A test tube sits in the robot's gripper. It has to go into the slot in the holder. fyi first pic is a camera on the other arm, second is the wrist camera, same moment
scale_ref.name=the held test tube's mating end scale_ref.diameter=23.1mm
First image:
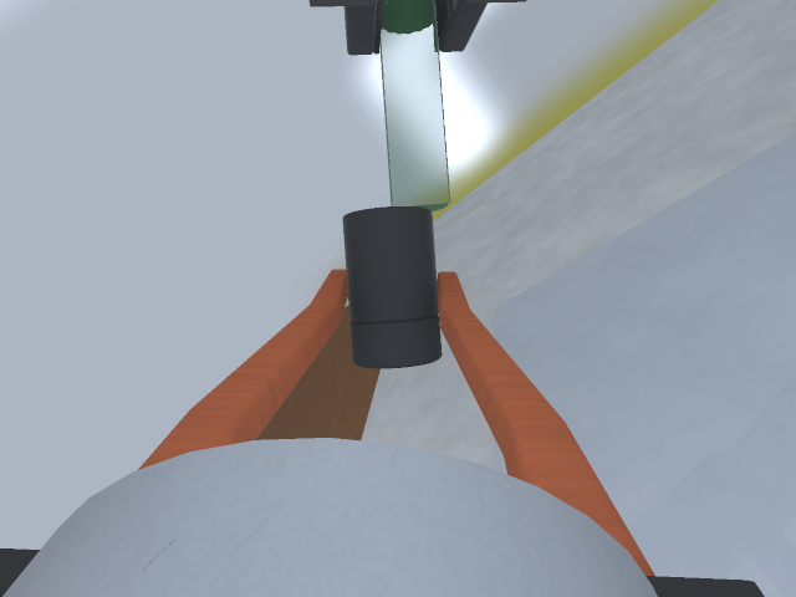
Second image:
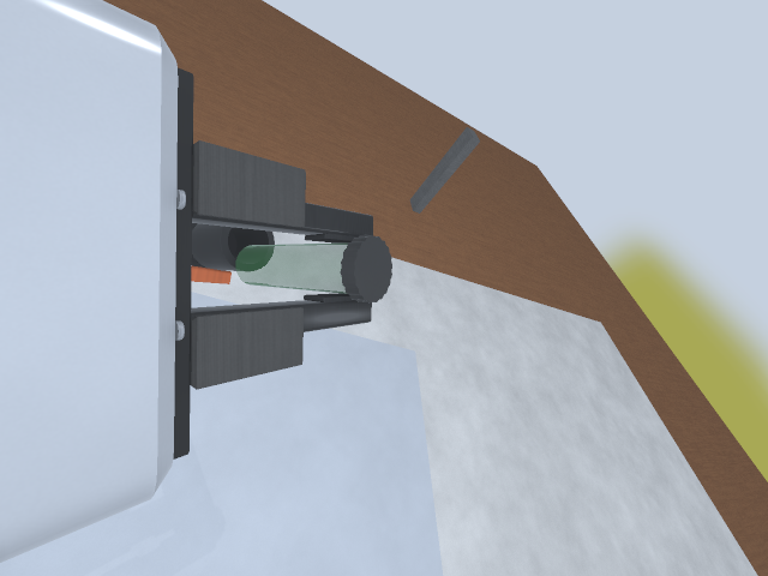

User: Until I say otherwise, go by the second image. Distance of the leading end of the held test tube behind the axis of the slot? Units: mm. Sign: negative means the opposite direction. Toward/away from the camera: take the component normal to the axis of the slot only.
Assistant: 0.1
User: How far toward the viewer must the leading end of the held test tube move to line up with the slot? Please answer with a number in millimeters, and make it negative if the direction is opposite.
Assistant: 0.1
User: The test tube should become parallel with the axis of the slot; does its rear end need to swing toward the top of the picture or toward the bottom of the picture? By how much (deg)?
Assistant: Up, 1 degree
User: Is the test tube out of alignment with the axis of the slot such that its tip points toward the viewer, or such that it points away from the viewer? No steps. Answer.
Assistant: Toward
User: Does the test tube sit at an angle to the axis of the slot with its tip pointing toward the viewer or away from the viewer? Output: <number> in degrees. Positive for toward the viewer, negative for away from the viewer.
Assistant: 4
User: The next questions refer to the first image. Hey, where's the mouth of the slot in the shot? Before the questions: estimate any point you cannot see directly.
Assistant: (387, 214)
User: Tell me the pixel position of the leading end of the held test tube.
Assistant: (421, 206)
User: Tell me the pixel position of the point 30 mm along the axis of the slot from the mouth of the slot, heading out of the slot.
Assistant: (381, 135)
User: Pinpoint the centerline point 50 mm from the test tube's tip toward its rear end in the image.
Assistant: (411, 81)
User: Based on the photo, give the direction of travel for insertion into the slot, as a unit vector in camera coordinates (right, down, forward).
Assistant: [0.07, 1.00, 0.03]
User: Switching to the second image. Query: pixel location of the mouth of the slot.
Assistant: (249, 242)
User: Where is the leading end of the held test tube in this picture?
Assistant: (252, 265)
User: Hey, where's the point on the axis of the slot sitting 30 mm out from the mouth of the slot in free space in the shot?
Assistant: (280, 240)
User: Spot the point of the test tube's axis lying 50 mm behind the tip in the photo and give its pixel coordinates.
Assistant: (315, 267)
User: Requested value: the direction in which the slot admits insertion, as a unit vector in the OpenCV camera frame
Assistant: [-0.77, -0.03, 0.63]
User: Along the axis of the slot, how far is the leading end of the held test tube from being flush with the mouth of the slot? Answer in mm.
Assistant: 2.5 mm
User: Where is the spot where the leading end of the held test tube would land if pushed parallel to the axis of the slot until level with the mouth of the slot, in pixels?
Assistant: (250, 265)
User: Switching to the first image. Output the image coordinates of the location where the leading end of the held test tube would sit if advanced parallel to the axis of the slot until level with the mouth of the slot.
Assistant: (421, 213)
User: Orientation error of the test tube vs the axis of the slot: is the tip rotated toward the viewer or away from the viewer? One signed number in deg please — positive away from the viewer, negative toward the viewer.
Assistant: -4
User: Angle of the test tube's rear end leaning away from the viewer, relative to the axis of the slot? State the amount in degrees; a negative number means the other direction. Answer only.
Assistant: 4
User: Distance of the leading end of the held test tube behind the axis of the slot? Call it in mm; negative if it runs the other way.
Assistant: 2.4
